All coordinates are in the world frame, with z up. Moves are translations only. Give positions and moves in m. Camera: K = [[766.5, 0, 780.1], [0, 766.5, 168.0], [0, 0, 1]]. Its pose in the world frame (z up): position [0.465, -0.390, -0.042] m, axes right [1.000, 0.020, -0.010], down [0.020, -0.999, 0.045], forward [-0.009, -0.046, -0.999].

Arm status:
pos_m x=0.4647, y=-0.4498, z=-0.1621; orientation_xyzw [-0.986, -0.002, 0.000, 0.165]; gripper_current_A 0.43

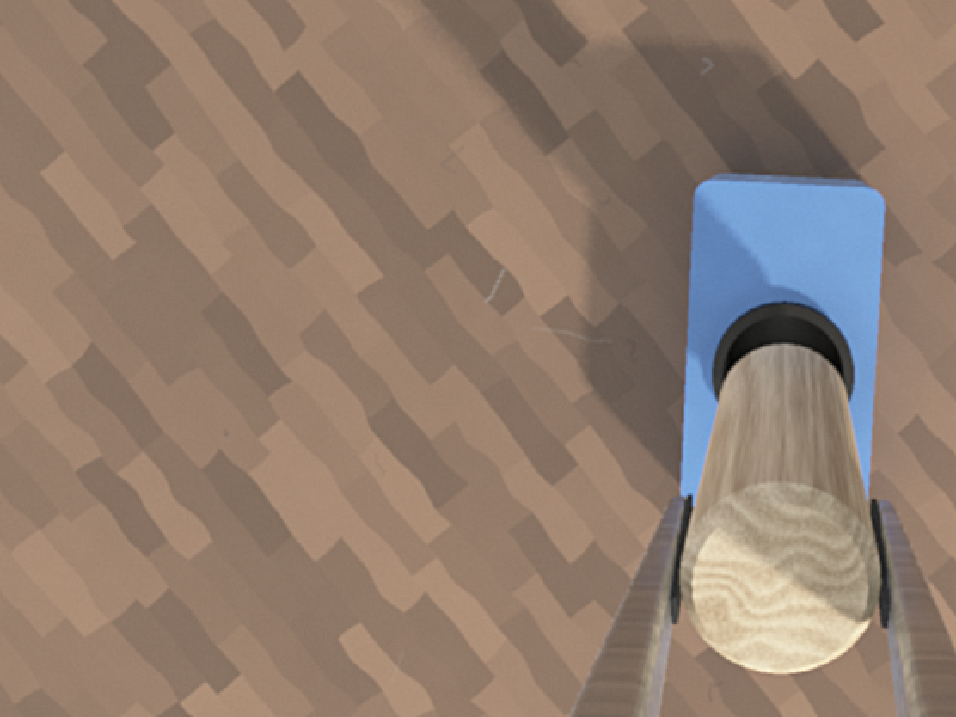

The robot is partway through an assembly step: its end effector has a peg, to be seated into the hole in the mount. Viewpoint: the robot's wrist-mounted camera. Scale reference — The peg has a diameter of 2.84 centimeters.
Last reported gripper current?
0.43 A
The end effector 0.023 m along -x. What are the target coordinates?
x=0.4417, y=-0.4498, z=-0.1621
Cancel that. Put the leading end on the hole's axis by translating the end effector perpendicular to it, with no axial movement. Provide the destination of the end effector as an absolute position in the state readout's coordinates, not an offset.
x=0.4645, y=-0.4474, z=-0.1621
